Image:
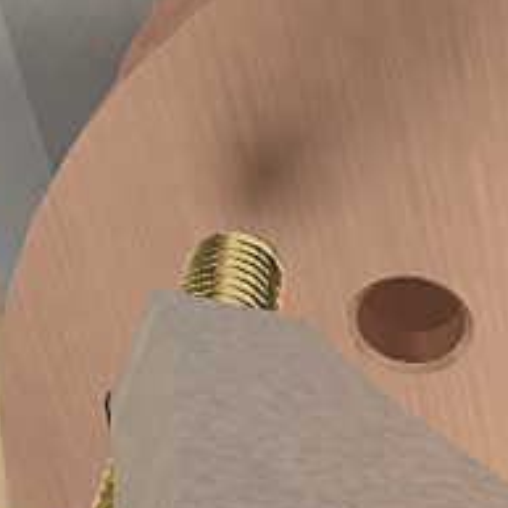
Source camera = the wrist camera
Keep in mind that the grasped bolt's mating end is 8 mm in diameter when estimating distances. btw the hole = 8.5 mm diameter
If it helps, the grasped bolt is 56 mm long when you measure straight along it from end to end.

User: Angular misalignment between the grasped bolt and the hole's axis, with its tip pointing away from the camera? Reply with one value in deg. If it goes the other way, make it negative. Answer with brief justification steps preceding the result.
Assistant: Tip at (235, 274)
10 mm back along its center line: (219, 329)
If it were straight, that would be at (213, 348)
The difference has a component of 18.7 px toward the camera
At about 11.1 px/mm, that's 18.7 / 11.1 = 1.7 mm
Its rear end leans asin(1.7 / 10) = 10° that way, so its tip points away from the camera
So: 10

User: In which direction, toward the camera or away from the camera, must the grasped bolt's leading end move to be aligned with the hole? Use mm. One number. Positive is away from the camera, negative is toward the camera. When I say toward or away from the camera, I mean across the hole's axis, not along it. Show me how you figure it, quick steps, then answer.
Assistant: Tip at (235, 274), hole at (409, 326)
Gap along the axis ≈ 6.7 mm
Pushed straight in, it lands at (248, 231)
Its miss has a component of 61.8 px toward the camera
Scale that way ≈ 10.08 px/mm
Offset = 61.8 / 10.08 = 6.1 mm
So: 6.1

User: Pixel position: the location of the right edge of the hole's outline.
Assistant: (463, 337)

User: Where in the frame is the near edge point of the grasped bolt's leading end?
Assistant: (242, 230)

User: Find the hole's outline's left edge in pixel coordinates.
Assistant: (356, 315)

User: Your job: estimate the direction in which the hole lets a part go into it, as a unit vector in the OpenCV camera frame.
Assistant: [0.36, -0.46, 0.81]

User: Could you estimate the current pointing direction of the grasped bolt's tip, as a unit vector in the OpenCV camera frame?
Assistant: [0.33, -0.31, 0.89]

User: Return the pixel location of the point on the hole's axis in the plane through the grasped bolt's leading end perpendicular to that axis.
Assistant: (404, 374)
